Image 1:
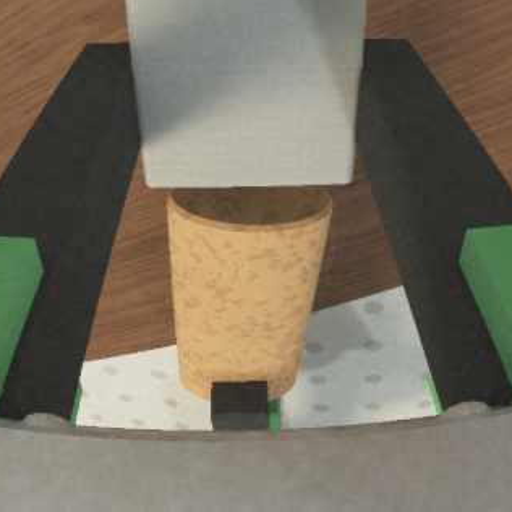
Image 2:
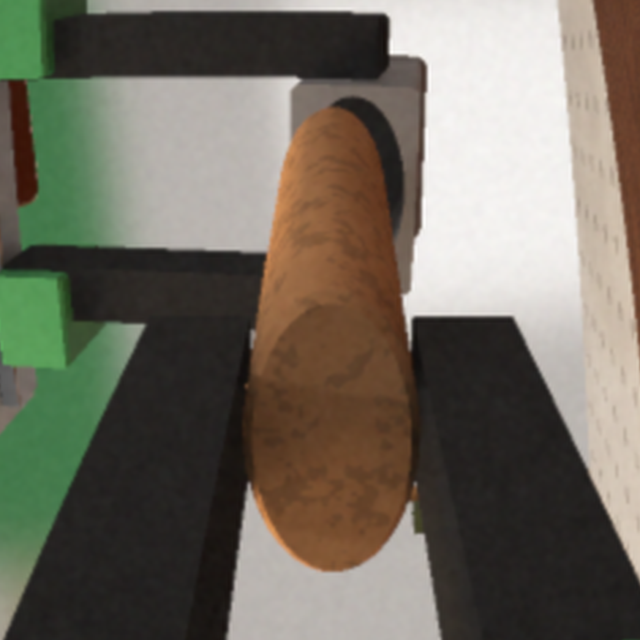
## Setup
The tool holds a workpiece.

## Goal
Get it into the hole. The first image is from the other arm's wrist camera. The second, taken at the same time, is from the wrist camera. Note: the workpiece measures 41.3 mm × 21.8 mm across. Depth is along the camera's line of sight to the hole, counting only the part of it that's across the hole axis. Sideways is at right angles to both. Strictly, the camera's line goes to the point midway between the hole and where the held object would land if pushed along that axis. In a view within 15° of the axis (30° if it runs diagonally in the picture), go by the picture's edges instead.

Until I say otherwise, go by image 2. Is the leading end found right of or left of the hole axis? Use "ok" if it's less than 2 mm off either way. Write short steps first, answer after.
Leading end at (331, 203), hole at (351, 192)
Gap along the axis ≈ 10.9 mm
Pushed straight in, it lands at (336, 190)
Its miss has a component of 14.7 px left
Scale that way ≈ 4.64 px/mm
Offset = 14.7 / 4.64 = 3.2 mm
Answer: Left
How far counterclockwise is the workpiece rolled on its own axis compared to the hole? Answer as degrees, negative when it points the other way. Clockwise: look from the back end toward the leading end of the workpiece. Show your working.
Across its leading end, its midline runs from (284, 203) to (378, 204)
Matched to the hole, that would run from (284, 203) to (378, 204)
So it's rolled about 0°
Answer: 0
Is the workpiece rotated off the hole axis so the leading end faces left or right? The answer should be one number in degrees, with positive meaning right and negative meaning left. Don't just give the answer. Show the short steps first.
Leading end at (331, 203)
50 mm back along its center line: (331, 305)
If it were straight, that would be at (299, 284)
The difference has a component of 36.8 px right
At about 6.32 px/mm, that's 36.8 / 6.32 = 5.8 mm
Its back end leans asin(5.8 / 50) = 7° that way, so its leading end points left
Answer: -7
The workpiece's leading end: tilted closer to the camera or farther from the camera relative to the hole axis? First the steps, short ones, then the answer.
Leading end at (331, 203)
50 mm back along its center line: (331, 305)
If it were straight, that would be at (299, 284)
The difference has a component of 10.0 px farther from the camera
At about 5.91 px/mm, that's 10.0 / 5.91 = 1.7 mm
Its back end leans asin(1.7 / 50) = 2° that way, so its leading end points closer to the camera
Answer: Closer
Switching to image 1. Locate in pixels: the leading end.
(250, 197)
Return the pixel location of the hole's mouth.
(248, 153)
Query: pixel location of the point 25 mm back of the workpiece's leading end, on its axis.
(245, 262)
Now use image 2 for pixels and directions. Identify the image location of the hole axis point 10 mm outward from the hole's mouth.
(347, 204)
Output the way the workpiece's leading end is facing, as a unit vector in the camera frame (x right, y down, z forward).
[-0.07, -0.48, 0.88]
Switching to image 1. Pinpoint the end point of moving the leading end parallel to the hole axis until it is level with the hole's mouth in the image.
(249, 160)
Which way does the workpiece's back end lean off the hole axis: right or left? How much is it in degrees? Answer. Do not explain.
4° left
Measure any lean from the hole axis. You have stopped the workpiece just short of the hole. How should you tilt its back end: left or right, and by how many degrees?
Right, 4°
